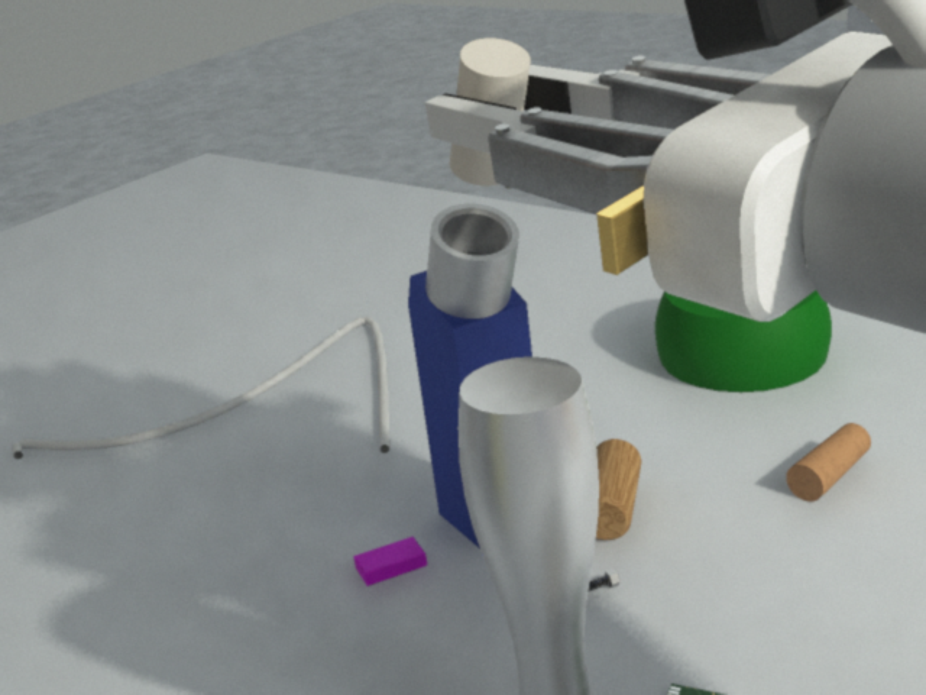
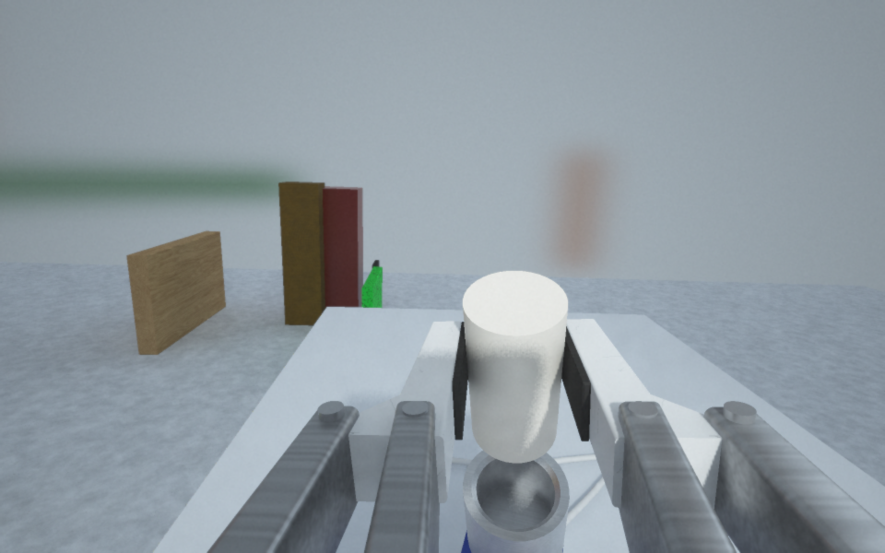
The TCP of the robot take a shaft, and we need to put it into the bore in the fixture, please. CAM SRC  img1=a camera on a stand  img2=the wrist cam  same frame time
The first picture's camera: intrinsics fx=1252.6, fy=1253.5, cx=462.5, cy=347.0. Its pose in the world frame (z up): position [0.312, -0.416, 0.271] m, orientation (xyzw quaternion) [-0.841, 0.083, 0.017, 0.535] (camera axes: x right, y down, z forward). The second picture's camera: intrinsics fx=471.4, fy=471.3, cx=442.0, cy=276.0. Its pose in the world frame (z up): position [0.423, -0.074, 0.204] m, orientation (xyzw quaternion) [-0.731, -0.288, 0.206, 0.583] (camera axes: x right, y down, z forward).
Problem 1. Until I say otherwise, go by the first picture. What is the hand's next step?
It's lined up and straight, so push it straight in.
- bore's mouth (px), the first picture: [475, 231]
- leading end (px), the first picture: [482, 165]
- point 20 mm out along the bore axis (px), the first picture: [480, 190]
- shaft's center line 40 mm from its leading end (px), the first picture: [493, 73]
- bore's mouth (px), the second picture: [515, 486]
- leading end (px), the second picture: [513, 425]
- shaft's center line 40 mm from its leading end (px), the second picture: [514, 321]
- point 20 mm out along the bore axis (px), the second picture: [515, 450]
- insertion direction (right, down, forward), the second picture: [0.08, 0.81, 0.57]
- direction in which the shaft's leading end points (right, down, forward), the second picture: [0.08, 0.81, 0.57]
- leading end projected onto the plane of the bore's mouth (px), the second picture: [513, 486]
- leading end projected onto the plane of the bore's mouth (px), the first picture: [474, 231]
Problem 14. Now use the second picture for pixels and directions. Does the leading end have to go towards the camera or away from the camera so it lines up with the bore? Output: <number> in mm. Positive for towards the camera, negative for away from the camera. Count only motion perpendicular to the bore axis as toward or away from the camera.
0.1
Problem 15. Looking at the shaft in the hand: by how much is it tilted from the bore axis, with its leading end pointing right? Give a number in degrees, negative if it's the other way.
0
